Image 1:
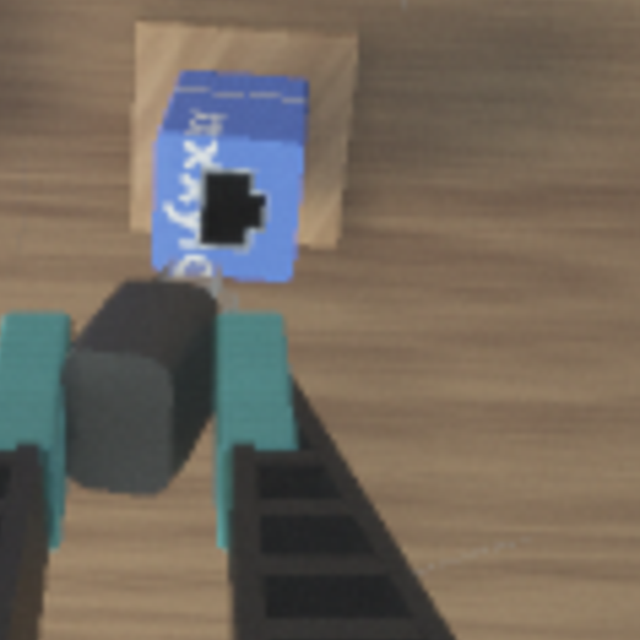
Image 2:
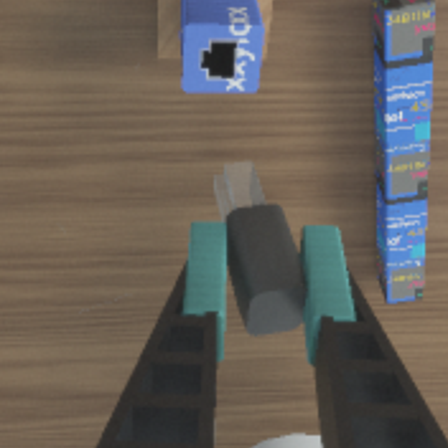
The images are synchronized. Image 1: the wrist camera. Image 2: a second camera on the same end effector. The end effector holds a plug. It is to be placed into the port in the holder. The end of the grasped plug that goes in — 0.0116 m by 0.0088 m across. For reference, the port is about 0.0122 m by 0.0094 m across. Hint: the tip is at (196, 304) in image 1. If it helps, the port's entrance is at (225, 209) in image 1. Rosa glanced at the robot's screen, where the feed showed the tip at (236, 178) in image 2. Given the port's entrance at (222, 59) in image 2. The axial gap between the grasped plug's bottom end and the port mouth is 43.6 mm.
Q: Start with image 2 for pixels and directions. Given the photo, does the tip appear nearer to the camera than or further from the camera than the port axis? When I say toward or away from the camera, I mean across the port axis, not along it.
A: Further

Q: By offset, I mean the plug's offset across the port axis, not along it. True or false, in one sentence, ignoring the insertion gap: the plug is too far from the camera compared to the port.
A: True, it is too far from the camera.

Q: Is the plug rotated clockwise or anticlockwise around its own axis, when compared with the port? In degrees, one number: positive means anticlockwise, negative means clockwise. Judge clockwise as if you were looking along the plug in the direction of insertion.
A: 3

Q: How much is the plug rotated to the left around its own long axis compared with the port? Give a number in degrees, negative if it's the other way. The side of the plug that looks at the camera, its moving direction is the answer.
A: 3

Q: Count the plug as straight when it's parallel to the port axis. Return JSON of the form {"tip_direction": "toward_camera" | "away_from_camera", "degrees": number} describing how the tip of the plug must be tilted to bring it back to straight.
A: {"tip_direction": "away_from_camera", "degrees": 7}

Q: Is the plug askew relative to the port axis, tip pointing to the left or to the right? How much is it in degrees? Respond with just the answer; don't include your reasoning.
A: 7° left

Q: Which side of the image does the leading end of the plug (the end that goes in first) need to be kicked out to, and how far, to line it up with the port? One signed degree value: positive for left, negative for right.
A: -7°
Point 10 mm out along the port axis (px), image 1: (220, 236)
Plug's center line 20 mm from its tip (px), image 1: (155, 366)
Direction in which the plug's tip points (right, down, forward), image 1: [0.23, -0.41, 0.89]
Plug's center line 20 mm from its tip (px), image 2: (257, 247)
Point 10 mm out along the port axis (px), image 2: (225, 79)
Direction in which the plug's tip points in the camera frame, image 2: [-0.18, -0.64, 0.75]
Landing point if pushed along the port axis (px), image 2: (222, 76)
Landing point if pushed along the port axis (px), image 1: (224, 173)

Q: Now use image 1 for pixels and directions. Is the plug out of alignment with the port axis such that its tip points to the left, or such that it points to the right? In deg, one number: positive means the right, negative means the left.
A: 9

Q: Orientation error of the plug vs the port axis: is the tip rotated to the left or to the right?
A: Right
